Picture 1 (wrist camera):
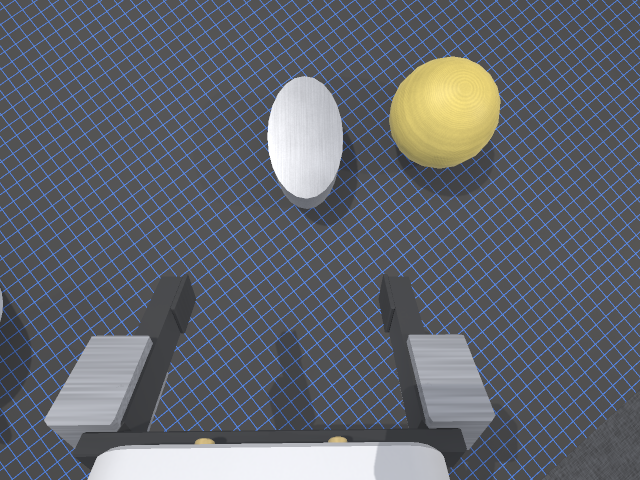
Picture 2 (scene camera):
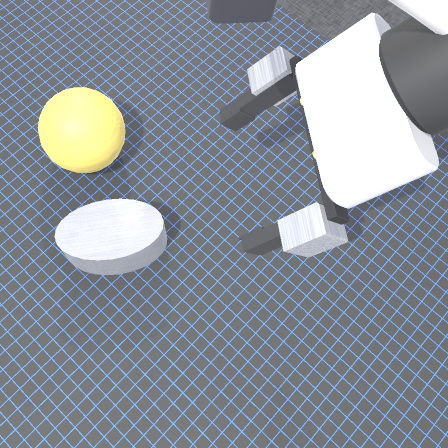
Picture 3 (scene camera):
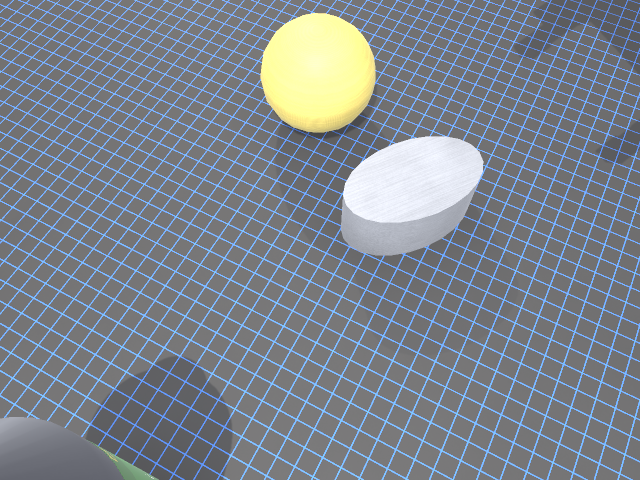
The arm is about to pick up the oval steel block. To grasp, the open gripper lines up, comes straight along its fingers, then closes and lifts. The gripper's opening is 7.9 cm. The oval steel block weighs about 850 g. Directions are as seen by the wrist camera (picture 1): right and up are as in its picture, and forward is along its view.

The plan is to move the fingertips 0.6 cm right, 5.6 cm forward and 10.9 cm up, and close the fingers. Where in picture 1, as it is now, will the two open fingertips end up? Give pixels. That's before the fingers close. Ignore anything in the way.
(238, 85) and (373, 87)

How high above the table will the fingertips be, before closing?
5.5 cm

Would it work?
No.

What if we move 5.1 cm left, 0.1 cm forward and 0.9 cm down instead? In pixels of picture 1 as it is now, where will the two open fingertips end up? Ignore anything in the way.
(72, 306) and (261, 306)

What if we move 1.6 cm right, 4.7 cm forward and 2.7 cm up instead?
(252, 226) and (393, 226)

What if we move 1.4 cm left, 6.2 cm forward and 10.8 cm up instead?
(208, 93) and (339, 95)

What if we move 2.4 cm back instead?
(167, 295) and (392, 295)

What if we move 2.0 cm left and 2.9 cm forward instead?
(174, 278) and (331, 278)

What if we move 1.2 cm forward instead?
(202, 282) and (375, 282)

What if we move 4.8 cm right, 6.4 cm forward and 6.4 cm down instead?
(312, 377) and (441, 376)

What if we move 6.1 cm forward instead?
(230, 272) and (362, 272)
